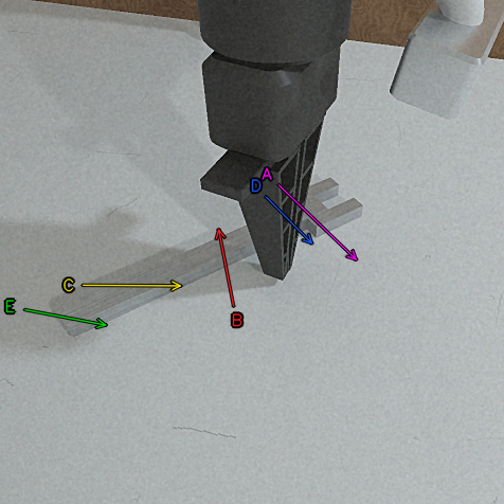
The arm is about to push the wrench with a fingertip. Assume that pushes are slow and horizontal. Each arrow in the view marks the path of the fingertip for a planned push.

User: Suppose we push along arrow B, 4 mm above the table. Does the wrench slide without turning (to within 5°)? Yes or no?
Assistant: No
